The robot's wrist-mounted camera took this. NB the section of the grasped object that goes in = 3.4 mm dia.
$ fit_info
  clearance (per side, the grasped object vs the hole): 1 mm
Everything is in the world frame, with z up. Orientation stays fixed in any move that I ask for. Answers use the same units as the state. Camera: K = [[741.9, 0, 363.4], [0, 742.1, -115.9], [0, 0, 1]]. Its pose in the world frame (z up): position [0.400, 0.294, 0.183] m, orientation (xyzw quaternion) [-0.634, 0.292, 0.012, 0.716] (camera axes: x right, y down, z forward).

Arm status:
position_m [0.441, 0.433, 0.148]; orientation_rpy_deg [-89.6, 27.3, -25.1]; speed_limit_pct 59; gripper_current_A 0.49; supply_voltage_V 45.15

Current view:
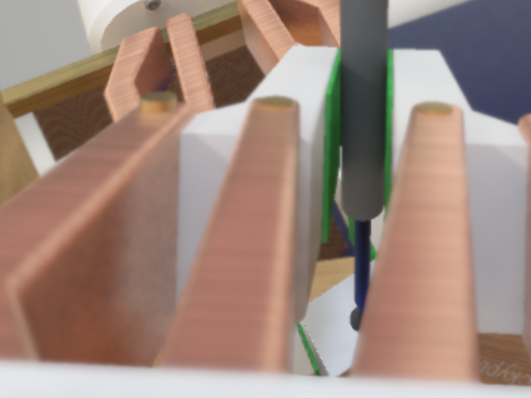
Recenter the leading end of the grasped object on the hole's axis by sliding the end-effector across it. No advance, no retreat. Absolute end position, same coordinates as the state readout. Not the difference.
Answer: [0.441, 0.433, 0.148]
